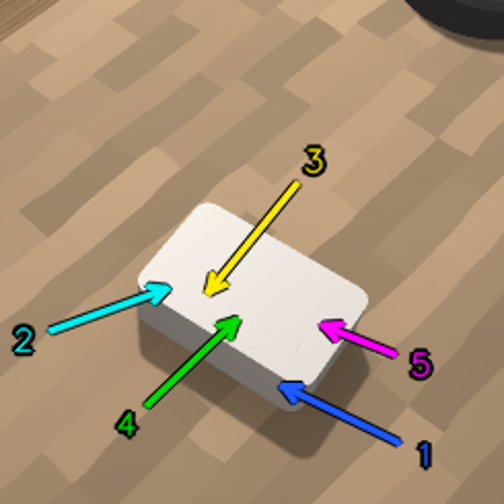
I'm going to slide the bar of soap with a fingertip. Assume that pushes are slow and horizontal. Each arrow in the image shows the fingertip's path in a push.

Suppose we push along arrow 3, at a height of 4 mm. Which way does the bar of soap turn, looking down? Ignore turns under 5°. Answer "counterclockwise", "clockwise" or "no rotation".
counterclockwise
